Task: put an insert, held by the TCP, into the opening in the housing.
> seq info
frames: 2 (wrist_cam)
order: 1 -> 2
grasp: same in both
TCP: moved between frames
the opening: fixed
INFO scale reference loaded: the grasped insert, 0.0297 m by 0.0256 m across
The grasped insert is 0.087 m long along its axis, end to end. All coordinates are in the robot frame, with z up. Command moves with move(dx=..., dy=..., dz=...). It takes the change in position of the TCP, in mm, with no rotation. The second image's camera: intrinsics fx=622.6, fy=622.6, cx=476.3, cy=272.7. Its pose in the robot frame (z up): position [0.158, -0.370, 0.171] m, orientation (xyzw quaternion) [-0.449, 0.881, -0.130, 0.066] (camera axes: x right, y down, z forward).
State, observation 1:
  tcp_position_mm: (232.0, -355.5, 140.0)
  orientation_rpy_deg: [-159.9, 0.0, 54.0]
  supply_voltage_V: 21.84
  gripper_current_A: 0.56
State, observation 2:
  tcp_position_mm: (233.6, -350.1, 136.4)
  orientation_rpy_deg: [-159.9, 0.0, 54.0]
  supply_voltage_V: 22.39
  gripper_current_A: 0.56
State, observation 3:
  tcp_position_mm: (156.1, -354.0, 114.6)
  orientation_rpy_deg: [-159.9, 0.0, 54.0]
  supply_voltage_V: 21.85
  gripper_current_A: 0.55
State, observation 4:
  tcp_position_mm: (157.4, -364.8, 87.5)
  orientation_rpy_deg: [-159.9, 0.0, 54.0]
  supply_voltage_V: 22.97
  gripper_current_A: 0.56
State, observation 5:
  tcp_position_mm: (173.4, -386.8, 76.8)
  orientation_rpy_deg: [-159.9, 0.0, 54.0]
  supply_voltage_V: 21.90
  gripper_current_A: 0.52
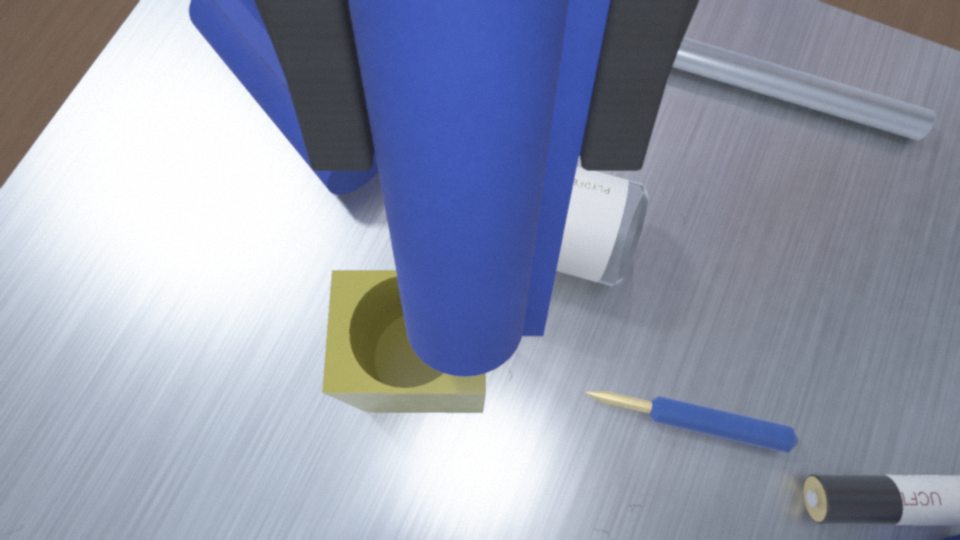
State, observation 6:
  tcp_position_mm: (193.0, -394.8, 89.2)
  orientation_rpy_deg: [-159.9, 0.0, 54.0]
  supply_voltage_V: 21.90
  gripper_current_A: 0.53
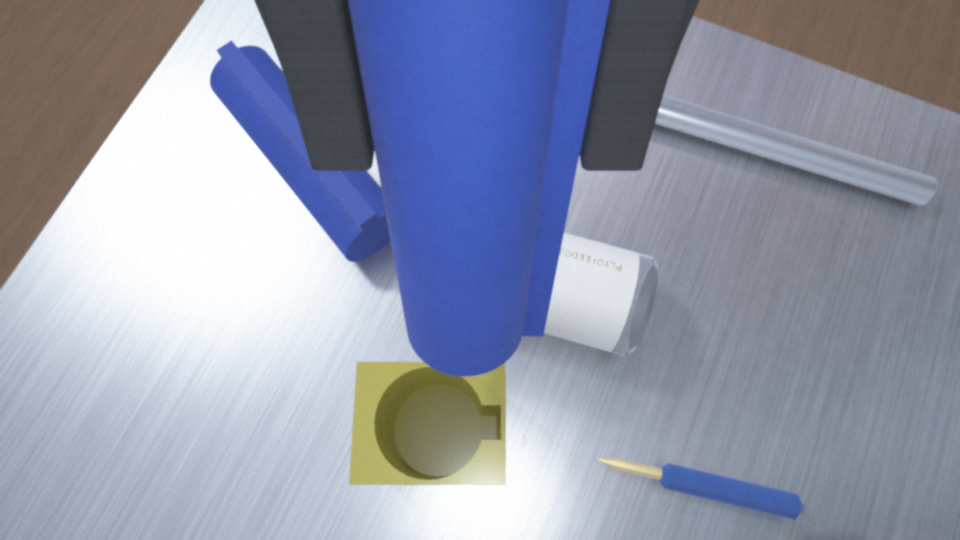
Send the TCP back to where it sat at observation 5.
move(dx=-19.6, dy=8.0, dz=-12.4)
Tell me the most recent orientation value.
[-159.9, 0.0, 54.0]
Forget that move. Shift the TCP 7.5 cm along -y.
move(dx=0.0, dy=-75.0, dz=0.0)
